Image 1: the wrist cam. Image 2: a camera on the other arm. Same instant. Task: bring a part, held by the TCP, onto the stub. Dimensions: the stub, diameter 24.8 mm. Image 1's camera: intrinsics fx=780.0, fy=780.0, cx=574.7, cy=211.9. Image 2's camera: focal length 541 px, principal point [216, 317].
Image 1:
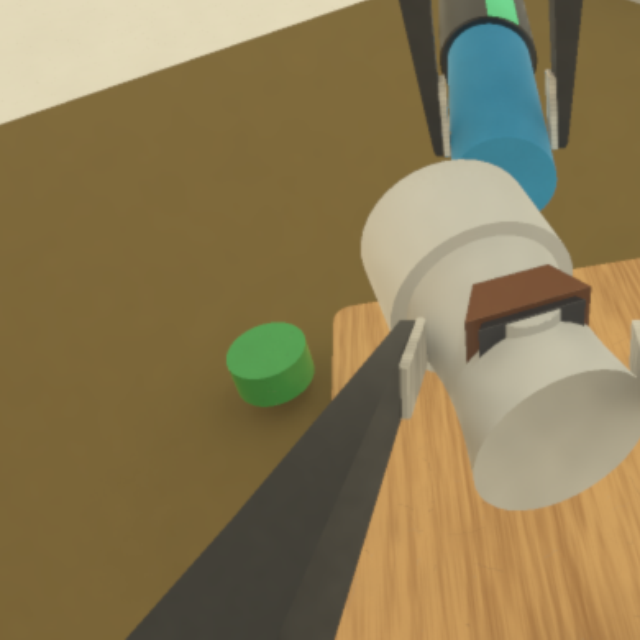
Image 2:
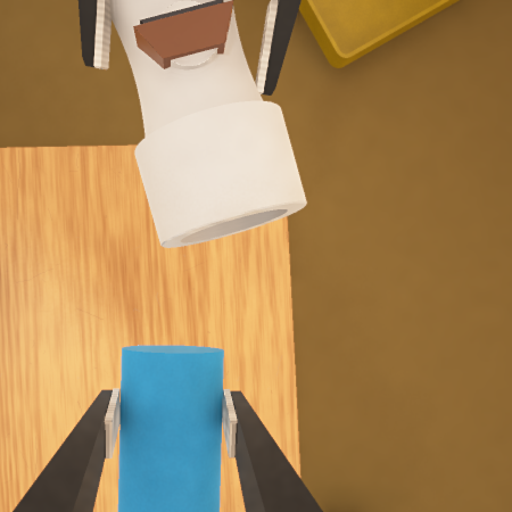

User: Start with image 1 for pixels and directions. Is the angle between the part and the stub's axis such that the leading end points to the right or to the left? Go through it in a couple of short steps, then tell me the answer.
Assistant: Leading end at [448, 234]
50 mm back along its center line: [552, 418]
If it were straight, that would be at [453, 441]
The difference has a component of 100.2 px to the right
At about 6.71 px/mm, that's 100.2 / 6.71 = 14.9 mm
Its rear end leans asin(14.9 / 50) = 17° that way, so its leading end points to the left
Final answer: left
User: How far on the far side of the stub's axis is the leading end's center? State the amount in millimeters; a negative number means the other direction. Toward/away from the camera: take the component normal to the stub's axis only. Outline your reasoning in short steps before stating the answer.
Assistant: Image 1: leading end at [448, 234], stub at [504, 182]
Image 2: leading end at [233, 226], stub at [173, 348]
Let g be the gap along the axis, d the offset away from image 1's camera, and s the offset to the right in image 1
s ≈ -13.1 mm
In image 1 it looks 8.8 mm out along the axis: 0.56 g + 0.82 d + 0.05 s = 8.8
In image 2 it looks 28.2 mm out along the axis: 1.0 g + 0.08 d = 28.2
Solving: g = 28.9 mm, d = -8.2 mm
Final answer: -8.2
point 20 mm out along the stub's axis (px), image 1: [511, 234]
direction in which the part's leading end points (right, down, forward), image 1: [-0.43, -0.54, 0.72]
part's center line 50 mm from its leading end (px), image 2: [173, 11]
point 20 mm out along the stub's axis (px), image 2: [175, 266]
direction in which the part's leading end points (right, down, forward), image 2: [0.27, 0.96, 0.04]
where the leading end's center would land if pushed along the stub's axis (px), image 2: [230, 352]
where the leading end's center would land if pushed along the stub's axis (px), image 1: [445, 156]
